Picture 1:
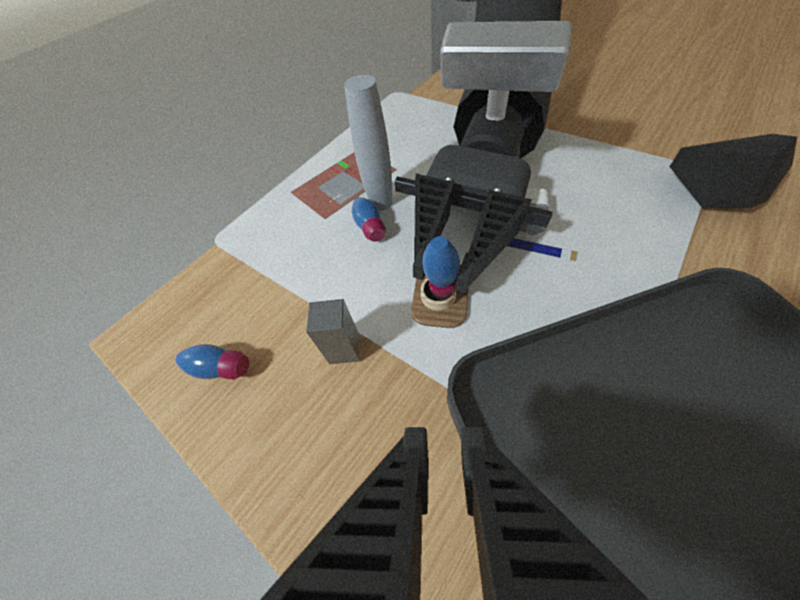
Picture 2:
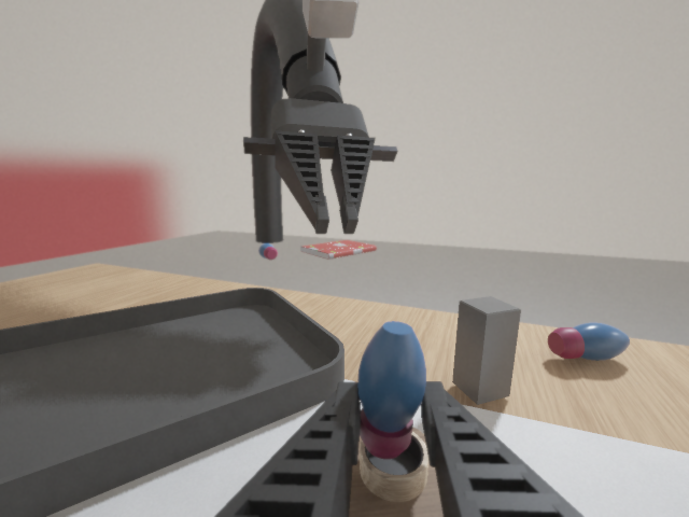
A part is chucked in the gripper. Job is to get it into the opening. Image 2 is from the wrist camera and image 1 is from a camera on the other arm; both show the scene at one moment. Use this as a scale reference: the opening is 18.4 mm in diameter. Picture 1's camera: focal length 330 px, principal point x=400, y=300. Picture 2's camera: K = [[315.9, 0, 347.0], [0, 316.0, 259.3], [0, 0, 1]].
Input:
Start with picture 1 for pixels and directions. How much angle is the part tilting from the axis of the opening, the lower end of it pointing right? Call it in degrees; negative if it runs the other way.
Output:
4.4
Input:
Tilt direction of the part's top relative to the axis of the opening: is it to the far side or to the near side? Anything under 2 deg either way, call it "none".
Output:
none
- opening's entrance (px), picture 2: x=393, y=449
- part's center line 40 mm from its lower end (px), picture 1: x=439, y=246
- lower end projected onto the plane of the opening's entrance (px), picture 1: x=443, y=290
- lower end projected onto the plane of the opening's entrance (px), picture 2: x=383, y=447
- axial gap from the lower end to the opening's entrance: 0.17 cm
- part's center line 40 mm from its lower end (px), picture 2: x=396, y=336
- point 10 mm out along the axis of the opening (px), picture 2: x=394, y=423
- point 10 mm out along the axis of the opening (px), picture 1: x=438, y=279
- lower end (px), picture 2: x=383, y=443
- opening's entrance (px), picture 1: x=438, y=288
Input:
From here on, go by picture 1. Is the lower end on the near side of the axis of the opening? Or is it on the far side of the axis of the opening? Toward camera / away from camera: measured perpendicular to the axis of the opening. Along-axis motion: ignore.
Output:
near side
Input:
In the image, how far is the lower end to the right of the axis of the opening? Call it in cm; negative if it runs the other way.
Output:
0.34
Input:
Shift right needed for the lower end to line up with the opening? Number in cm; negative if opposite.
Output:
-0.34
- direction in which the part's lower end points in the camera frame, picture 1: [0.17, 0.55, 0.82]
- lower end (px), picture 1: x=443, y=288
